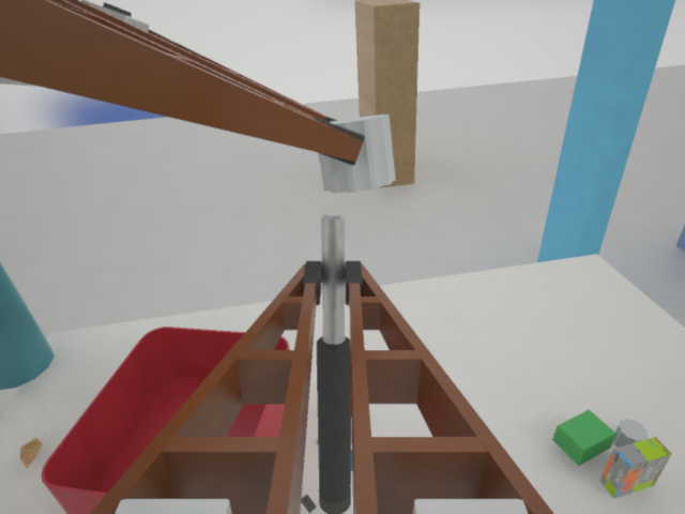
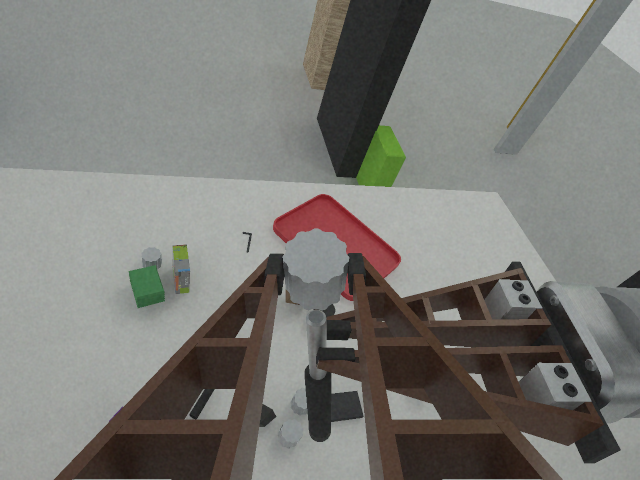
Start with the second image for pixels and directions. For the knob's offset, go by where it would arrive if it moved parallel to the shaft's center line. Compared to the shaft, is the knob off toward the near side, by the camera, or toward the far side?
Toward the far side, 8.9 mm.
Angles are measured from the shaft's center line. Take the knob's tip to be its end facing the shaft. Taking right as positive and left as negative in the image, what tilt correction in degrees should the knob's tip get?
2°
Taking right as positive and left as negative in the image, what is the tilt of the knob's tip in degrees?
-2°
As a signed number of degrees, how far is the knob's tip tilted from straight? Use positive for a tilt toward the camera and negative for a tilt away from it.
-8°
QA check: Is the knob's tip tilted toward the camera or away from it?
The tip is tilted 8° away from the camera.
